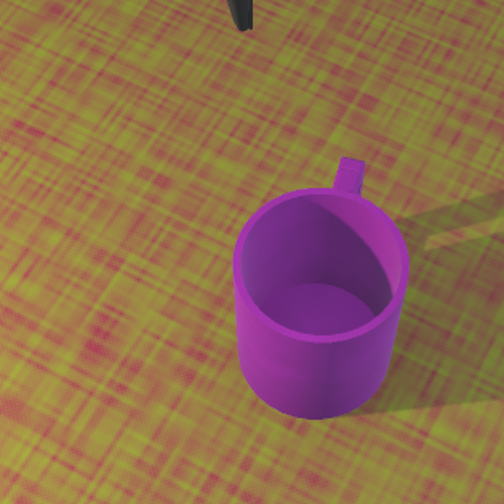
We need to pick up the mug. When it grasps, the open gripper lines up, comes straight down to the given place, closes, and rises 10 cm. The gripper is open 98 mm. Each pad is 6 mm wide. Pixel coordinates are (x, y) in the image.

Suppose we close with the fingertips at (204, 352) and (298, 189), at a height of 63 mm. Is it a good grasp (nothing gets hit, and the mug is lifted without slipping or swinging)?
No.
